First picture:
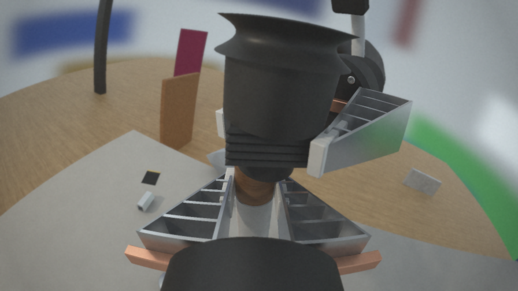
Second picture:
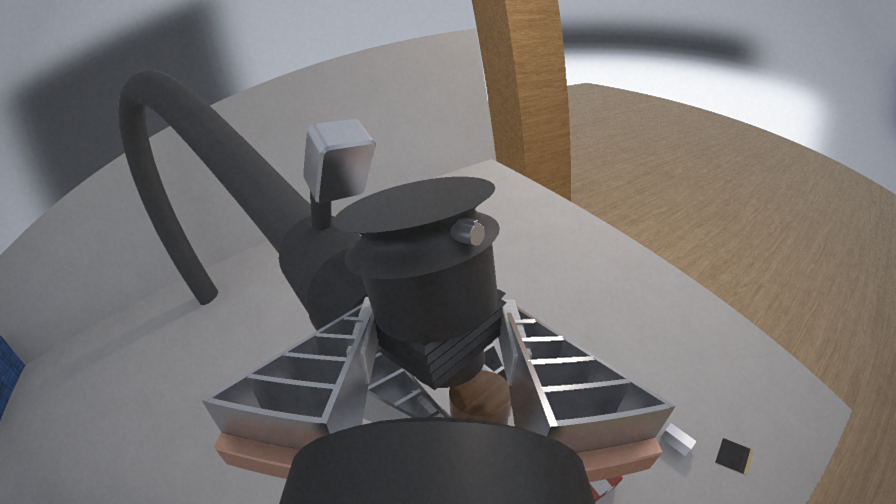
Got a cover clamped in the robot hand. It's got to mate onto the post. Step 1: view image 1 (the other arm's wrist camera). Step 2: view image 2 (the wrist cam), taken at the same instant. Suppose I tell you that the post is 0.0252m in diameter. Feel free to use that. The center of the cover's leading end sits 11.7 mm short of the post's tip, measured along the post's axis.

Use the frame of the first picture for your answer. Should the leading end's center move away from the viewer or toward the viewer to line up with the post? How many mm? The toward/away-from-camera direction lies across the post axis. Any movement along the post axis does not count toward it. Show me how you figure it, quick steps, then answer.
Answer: The first picture: leading end at (265, 161), post at (255, 163)
The second picture: leading end at (448, 361), post at (480, 391)
Let g be the gap along the axis, d the offset away from the first picture's camera, and s the offset to the right in the first picture
s ≈ 5.5 mm
In the first picture it looks 1.1 mm out along the axis: 0.79 g + 0.61 d - 0.02 s = 1.1
In the second picture it looks 12.0 mm out along the axis: 0.66 g - 0.55 d - 0.51 s = 12.0
Solving: g = 11.6 mm, d = -13.0 mm
Answer: 13.0 mm away
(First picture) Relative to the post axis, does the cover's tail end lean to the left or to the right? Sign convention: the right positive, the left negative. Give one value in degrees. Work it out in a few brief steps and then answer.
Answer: Leading end at (265, 161)
50 mm back along its center line: (283, 61)
If it were straight, that would be at (271, 58)
The difference has a component of 10.9 px to the right
At about 2.59 px/mm, that's 10.9 / 2.59 = 4.2 mm
Its tail end leans asin(4.2 / 50) = 5° that way, so its leading end points to the left
Answer: 5
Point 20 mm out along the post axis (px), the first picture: (256, 133)
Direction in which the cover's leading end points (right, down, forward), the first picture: [-0.12, 0.80, 0.59]
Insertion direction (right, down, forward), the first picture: [-0.04, 0.84, 0.54]
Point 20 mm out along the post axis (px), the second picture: (480, 356)
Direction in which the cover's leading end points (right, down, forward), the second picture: [0.15, 0.89, 0.42]
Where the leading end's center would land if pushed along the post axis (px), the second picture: (449, 381)
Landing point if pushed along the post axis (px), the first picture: (264, 178)
